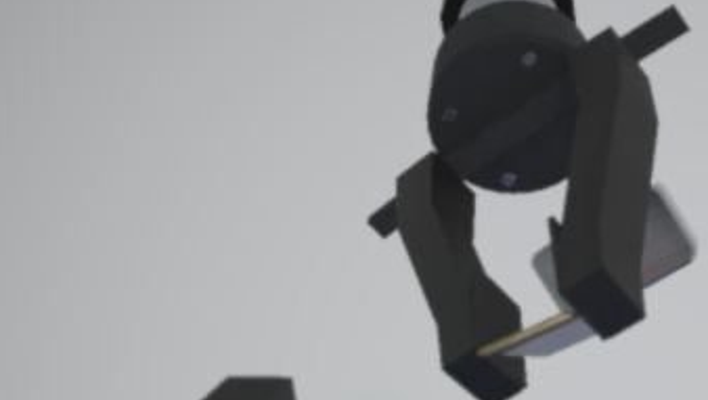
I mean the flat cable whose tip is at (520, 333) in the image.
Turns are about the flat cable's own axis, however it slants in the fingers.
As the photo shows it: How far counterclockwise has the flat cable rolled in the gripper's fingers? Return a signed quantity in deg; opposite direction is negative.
-7
